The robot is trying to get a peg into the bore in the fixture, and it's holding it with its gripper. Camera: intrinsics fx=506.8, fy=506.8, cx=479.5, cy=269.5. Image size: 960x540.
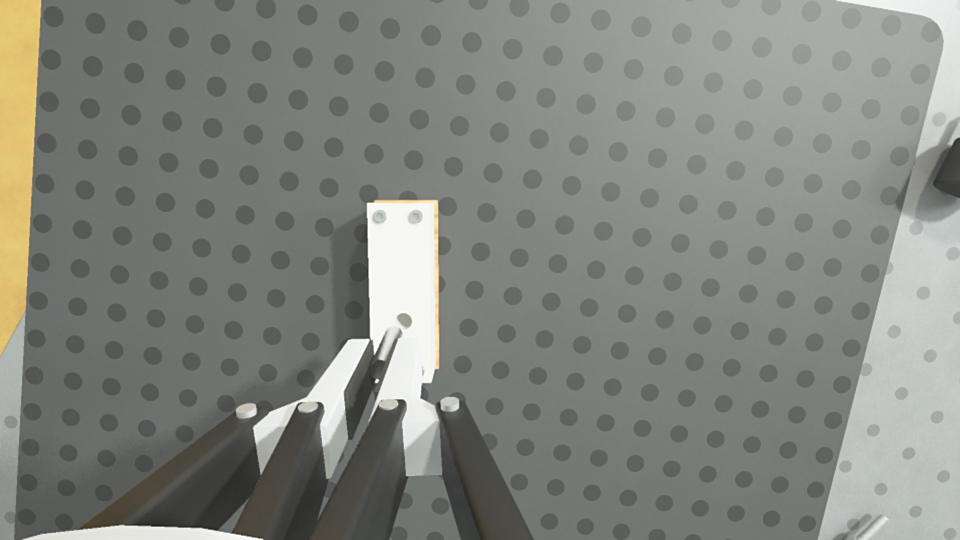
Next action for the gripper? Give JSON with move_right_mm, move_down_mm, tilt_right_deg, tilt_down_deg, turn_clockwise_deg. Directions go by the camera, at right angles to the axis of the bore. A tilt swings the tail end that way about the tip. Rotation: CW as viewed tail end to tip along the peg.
{"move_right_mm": 0.0, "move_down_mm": 0.7, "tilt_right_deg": -1, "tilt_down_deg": -8, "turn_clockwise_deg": 0}
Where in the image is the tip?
(393, 334)
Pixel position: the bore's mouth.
(403, 321)
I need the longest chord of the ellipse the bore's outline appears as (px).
18
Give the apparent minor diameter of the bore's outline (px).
17
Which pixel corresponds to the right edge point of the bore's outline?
(412, 321)
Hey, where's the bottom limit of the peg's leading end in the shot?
(394, 343)
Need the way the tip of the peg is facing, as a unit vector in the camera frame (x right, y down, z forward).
[-0.02, -0.25, 0.97]
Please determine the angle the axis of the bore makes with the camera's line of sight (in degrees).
15
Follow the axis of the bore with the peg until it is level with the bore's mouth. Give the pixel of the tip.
(403, 319)
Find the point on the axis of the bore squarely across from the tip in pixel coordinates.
(393, 336)
